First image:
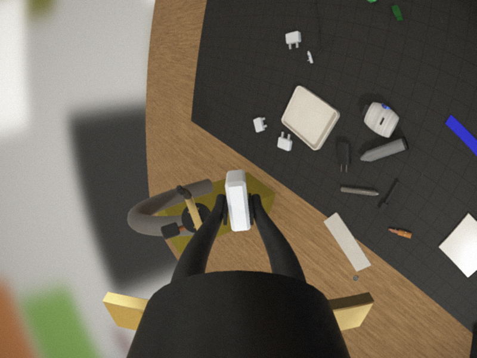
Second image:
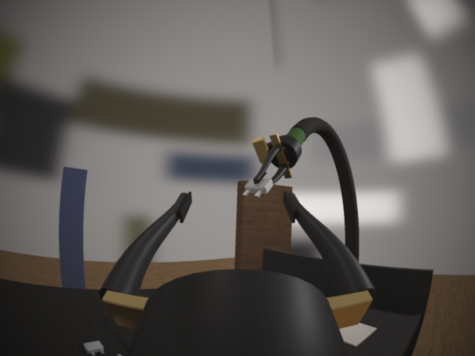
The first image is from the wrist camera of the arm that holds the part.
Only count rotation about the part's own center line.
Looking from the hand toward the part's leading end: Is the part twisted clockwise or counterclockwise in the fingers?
Counterclockwise
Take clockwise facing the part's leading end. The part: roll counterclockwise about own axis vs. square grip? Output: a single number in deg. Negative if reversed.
-7
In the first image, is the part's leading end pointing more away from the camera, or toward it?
Away
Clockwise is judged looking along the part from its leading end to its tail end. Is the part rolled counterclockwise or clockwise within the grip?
Clockwise
